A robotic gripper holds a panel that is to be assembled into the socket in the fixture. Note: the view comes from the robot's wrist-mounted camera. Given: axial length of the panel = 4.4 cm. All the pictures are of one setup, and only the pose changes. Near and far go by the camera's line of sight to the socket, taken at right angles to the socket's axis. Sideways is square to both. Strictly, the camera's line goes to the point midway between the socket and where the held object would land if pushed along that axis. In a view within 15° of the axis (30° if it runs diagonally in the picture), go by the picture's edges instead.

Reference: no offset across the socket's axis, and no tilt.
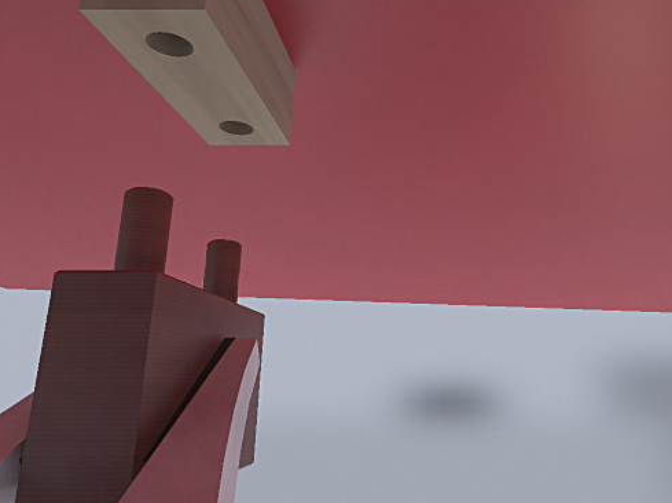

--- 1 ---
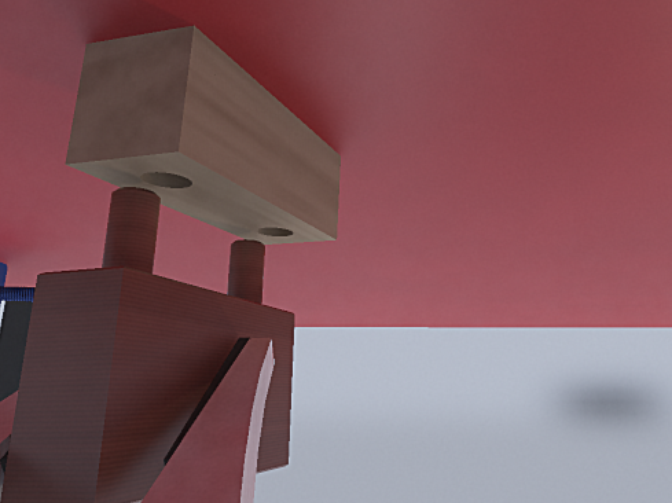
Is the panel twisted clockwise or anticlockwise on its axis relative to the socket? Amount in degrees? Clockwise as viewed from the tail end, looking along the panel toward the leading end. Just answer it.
Clockwise, 1.6°

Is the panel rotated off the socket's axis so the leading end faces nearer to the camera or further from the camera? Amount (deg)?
Further, 1.3°

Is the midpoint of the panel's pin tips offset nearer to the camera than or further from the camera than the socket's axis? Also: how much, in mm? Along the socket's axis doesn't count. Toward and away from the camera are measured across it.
Further, 3.1 mm

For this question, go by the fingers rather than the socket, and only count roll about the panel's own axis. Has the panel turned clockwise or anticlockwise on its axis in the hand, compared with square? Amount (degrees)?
Anticlockwise, 12.9°

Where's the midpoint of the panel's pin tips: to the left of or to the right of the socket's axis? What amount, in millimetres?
Left, 4.5 mm

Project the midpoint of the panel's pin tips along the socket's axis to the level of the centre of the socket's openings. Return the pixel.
x=201, y=211

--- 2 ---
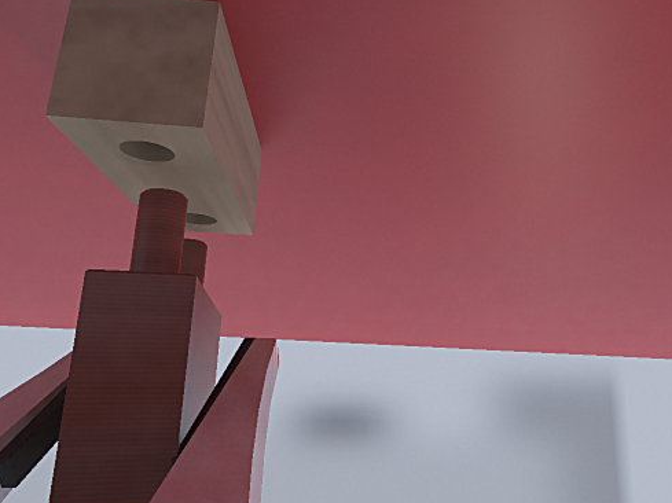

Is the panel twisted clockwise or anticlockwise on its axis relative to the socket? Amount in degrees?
Clockwise, 6.1°

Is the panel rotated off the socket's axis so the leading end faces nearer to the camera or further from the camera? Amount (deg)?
Nearer, 1.5°

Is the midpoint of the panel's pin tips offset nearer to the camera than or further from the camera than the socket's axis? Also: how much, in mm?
Further, 7.8 mm

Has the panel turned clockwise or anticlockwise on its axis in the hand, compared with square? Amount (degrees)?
Clockwise, 16.1°

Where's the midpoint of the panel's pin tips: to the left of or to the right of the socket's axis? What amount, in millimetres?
Right, 1.2 mm

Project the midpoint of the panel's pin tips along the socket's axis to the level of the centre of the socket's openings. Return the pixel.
x=181, y=205

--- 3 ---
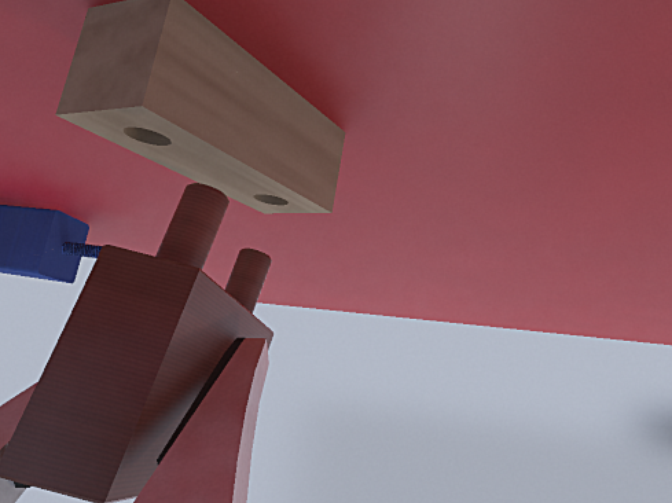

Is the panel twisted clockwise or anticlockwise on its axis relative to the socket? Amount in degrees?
Clockwise, 24.7°

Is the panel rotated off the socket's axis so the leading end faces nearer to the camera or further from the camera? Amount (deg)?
Further, 2.6°

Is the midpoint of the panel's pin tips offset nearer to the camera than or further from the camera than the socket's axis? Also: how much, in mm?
Nearer, 3.1 mm

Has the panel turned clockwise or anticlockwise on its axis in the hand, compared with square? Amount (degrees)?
Clockwise, 3.8°

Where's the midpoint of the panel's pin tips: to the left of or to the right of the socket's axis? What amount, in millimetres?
Right, 5.3 mm

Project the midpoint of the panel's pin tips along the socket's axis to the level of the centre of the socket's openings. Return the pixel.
x=247, y=174

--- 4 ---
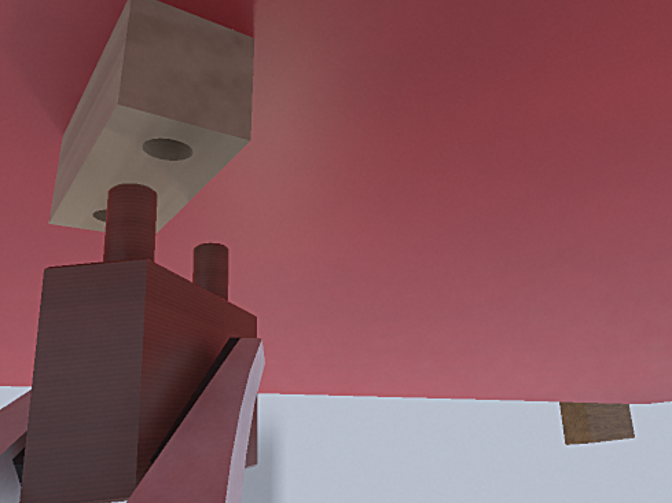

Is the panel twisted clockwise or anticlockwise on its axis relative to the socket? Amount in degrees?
Anticlockwise, 40.8°

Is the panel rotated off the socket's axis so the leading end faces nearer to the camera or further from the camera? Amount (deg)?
Nearer, 1.9°

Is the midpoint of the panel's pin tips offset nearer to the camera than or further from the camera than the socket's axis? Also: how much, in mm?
Further, 2.2 mm

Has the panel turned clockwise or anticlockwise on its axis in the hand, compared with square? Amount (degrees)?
0.0°

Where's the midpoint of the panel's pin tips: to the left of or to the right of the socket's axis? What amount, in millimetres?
Right, 7.0 mm

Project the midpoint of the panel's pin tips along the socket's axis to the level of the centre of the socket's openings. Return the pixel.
x=180, y=196

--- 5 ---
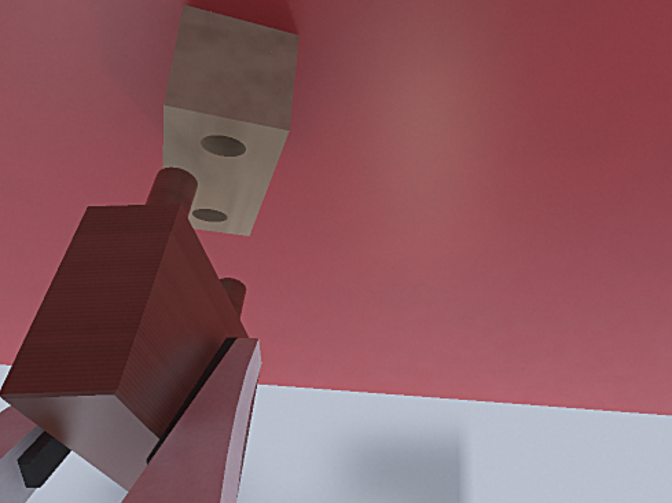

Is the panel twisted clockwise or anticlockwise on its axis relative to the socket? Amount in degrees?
Anticlockwise, 23.9°

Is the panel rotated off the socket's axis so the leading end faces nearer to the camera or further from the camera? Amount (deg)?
Further, 17.5°

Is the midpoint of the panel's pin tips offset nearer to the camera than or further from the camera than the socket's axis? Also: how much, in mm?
Further, 5.2 mm

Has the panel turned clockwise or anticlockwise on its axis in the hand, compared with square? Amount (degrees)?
Anticlockwise, 0.5°

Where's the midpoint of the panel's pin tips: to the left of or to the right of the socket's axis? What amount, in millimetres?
Left, 0.2 mm

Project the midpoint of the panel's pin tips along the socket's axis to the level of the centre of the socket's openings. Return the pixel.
x=213, y=195

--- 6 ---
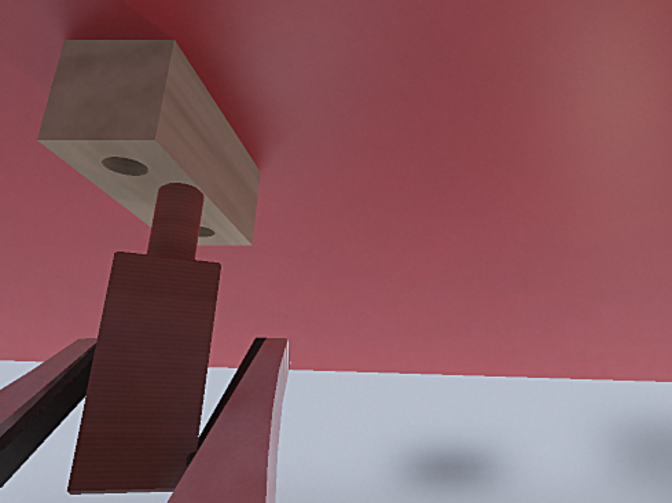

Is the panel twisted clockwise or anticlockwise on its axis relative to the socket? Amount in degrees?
Clockwise, 24.8°

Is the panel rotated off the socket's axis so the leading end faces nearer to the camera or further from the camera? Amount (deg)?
0.0°

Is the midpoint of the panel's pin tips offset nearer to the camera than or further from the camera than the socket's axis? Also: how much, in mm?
Nearer, 9.9 mm

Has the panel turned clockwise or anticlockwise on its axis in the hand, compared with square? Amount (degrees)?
Clockwise, 24.8°

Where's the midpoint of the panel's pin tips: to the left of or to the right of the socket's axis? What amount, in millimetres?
Right, 2.7 mm

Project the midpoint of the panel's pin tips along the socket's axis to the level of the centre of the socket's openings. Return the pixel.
x=184, y=187

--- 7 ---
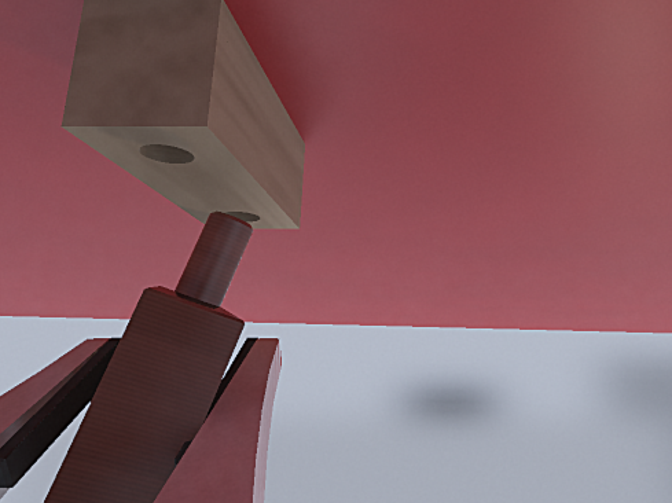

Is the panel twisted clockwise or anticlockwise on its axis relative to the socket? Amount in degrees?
Clockwise, 25.5°

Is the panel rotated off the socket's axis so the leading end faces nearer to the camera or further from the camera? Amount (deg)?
Nearer, 8.2°

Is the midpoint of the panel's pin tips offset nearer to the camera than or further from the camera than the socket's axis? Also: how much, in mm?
Further, 5.3 mm

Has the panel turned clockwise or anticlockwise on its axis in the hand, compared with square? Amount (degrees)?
Clockwise, 25.3°

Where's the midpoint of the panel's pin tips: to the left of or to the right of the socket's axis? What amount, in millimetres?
Right, 3.3 mm

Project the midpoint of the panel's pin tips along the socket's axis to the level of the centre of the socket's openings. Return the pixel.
x=228, y=201
